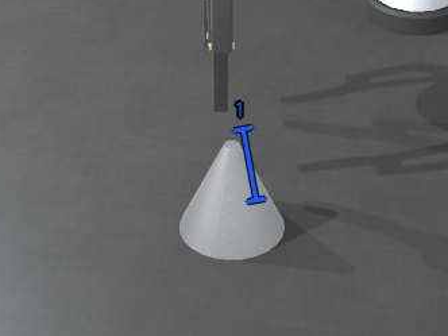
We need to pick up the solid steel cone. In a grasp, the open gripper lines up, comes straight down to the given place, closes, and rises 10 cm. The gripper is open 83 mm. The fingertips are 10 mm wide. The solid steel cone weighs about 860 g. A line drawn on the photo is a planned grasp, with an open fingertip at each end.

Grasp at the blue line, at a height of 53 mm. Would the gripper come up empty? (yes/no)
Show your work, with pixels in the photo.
Open fingertips: (243, 129) and (256, 200)
Way in: clear.
The fingers overlap it by 10 mm from their tips.
They meet a corner or a slope.
That's too steep for friction to hold.
Answer: yes
